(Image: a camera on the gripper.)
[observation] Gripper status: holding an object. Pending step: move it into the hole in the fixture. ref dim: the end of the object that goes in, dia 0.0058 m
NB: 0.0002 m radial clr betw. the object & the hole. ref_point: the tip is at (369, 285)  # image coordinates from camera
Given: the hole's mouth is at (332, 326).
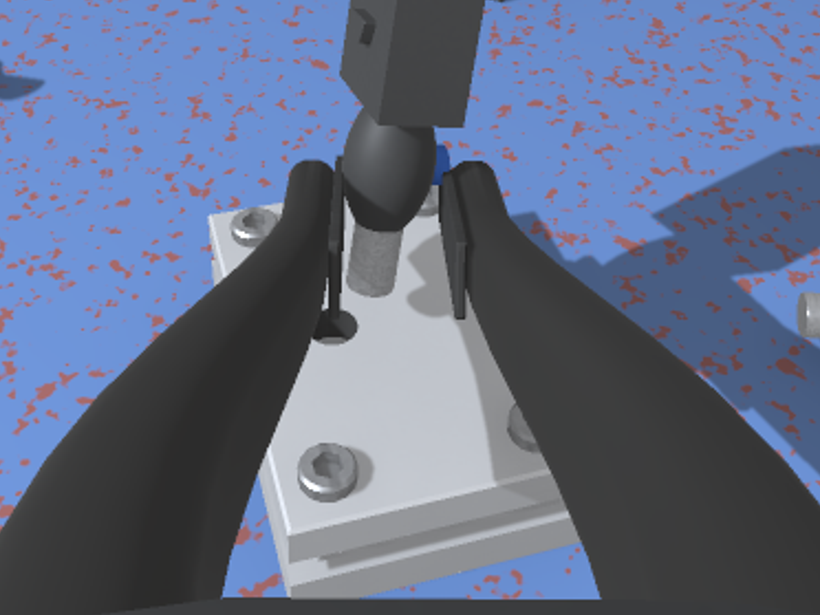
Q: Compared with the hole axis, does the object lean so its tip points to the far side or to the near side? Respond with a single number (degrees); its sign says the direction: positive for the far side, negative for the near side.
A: -15
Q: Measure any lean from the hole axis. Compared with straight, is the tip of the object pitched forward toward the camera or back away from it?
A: The tip is pitched forward toward the camera.
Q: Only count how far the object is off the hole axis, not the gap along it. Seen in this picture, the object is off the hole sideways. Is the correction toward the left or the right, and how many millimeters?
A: Toward the left, 4.5 mm
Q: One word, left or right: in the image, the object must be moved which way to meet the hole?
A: left
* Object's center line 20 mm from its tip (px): (394, 129)
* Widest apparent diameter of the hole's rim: 51 px
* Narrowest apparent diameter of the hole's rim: 37 px
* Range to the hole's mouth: 15.2 cm
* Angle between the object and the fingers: 86°
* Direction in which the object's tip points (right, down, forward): [-0.14, 0.96, 0.25]
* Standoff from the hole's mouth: 6.4 mm
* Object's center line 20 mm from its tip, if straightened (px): (370, 149)
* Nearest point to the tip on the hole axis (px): (331, 286)
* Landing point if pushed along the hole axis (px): (369, 325)
